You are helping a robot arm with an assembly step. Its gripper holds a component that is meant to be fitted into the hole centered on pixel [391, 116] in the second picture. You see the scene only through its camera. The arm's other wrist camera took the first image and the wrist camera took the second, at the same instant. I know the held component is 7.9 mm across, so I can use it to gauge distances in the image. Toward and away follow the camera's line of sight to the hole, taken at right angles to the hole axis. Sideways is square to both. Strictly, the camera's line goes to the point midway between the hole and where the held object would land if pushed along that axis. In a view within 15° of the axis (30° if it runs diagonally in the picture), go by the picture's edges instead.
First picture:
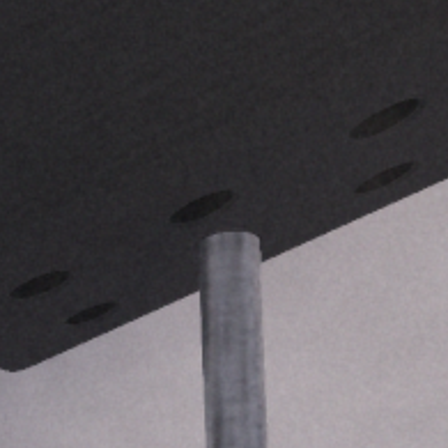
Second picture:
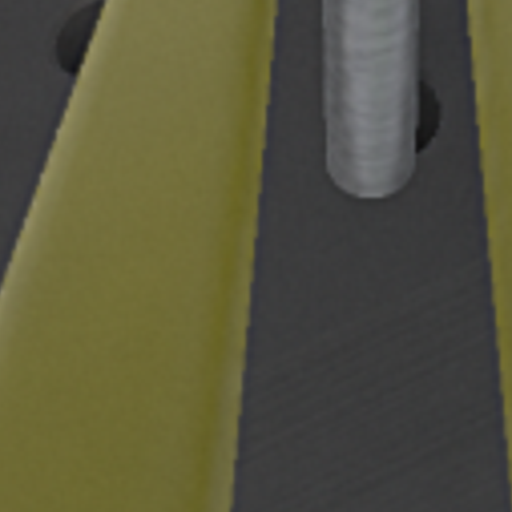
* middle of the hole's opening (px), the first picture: (203, 210)
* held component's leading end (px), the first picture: (228, 237)
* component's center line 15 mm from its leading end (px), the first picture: (233, 354)
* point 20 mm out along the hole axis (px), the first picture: (252, 347)
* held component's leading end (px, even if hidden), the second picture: (370, 162)
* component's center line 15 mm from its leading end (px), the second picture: (370, 60)
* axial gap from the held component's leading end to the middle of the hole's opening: 7.6 mm
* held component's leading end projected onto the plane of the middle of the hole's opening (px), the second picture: (396, 210)
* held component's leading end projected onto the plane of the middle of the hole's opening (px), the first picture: (208, 181)

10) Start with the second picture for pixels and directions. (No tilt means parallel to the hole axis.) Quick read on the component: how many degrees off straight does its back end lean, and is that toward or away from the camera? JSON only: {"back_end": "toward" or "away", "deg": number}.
{"back_end": "toward", "deg": 9}

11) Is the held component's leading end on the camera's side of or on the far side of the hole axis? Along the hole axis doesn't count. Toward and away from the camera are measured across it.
camera's side

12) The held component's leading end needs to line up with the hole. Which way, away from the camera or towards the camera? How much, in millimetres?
9.2 mm away

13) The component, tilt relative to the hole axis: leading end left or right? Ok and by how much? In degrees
15 degrees left
